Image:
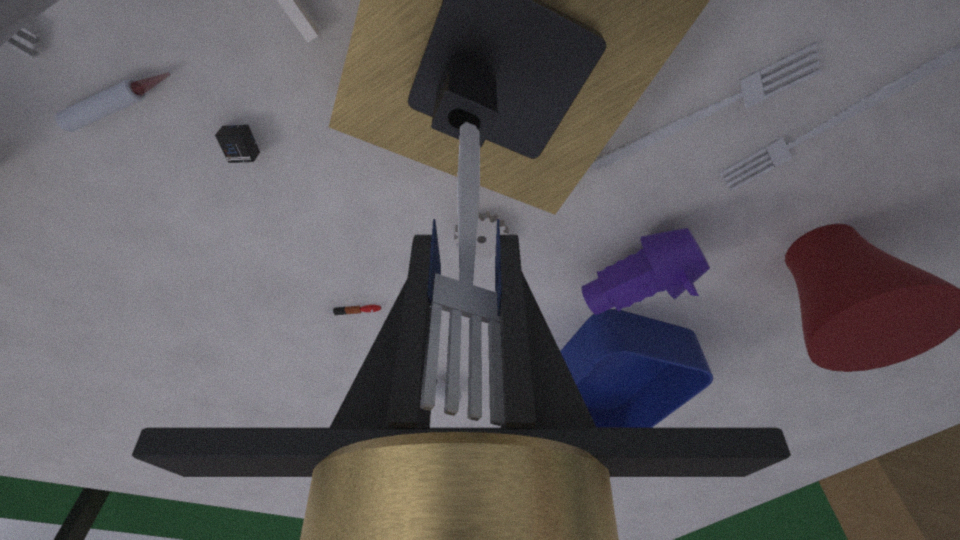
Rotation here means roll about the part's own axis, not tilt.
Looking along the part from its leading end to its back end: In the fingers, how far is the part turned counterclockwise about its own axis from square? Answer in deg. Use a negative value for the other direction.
24.7
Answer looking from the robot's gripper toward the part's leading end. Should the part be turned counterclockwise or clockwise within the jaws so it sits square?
counterclockwise
